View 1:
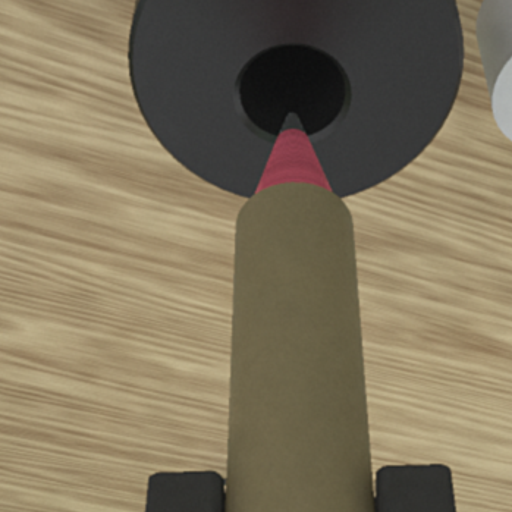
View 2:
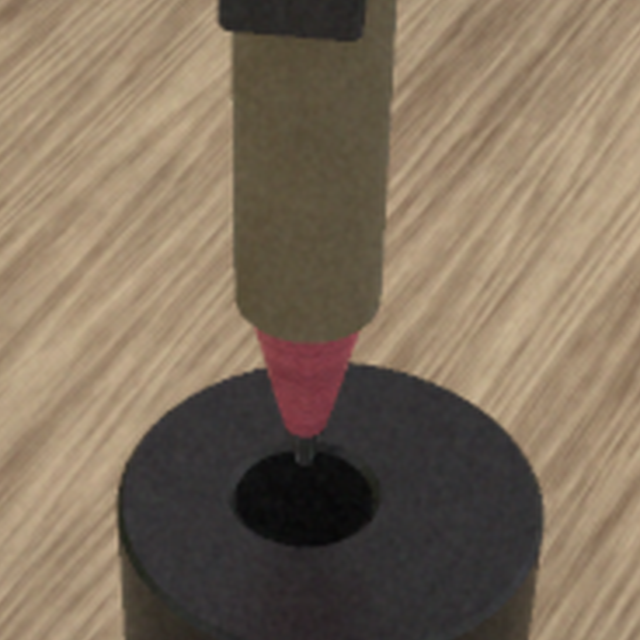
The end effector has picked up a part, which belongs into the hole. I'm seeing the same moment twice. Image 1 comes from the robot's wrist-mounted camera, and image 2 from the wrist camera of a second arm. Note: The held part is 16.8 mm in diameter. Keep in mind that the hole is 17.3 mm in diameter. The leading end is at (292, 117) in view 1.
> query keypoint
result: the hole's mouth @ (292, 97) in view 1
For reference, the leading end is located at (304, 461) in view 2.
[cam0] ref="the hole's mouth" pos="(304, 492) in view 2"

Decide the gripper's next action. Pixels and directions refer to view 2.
It's lined up and straight, so guide it straight in.
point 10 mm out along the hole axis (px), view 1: (292, 135)
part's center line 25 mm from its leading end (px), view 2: (307, 303)
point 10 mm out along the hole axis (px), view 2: (305, 433)
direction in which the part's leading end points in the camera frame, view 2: [-0.07, 0.65, 0.76]
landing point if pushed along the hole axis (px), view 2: (303, 491)
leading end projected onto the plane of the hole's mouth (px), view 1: (291, 97)
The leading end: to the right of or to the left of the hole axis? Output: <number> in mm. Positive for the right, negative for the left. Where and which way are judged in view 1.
0
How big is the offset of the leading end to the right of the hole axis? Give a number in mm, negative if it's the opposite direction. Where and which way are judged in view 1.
0
